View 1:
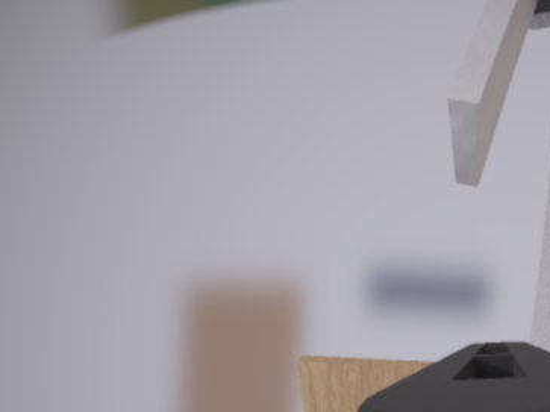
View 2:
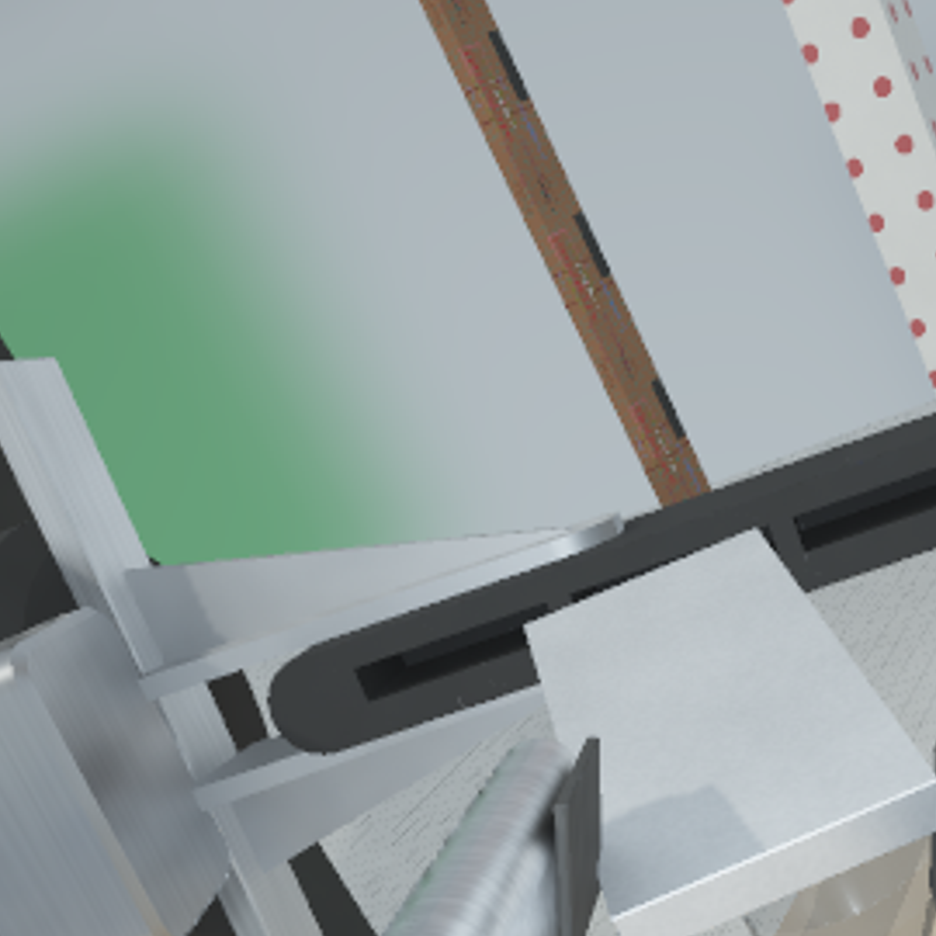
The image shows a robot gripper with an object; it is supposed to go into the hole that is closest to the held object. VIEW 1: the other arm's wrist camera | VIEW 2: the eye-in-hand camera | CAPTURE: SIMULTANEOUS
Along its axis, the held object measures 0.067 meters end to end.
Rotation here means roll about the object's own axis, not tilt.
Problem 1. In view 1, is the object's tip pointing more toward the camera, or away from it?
Toward
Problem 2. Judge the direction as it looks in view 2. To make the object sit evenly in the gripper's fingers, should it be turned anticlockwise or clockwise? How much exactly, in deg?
19° clockwise
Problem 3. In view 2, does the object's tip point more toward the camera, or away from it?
Away
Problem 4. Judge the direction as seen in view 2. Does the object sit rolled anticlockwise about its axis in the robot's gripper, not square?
Yes
